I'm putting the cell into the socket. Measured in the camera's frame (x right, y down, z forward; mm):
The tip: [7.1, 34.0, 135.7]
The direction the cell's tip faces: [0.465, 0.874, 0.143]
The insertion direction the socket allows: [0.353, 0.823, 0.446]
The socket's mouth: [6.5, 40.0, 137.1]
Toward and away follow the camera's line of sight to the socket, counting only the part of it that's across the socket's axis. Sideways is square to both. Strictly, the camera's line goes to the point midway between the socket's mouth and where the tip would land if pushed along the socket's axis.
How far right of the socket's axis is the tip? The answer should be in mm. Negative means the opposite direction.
3
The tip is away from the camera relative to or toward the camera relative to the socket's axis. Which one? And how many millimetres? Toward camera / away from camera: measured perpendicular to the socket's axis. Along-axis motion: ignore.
1 mm away
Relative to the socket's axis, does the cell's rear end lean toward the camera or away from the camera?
away
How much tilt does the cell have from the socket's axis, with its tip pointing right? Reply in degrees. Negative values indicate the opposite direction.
3.3
